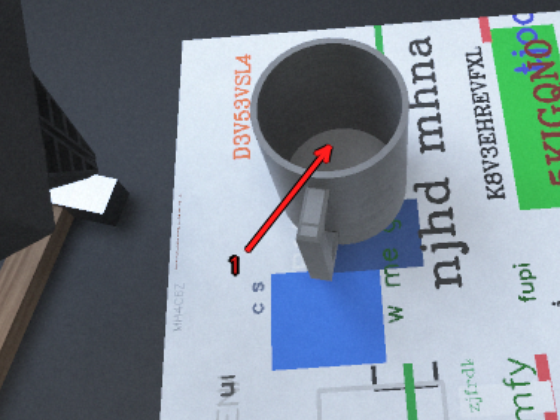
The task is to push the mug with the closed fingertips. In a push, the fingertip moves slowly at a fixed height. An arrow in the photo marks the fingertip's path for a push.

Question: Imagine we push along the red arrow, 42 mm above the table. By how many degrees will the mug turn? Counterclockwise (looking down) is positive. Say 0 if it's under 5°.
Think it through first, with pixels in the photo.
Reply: The push goes from (247, 249) to (328, 147).
In the photo, it goes mostly up.
The center of mass is at (335, 163).
The push's line passes left of the center of mass.
Pushing up, left of the center of mass, turns it clockwise.
Answer: -27
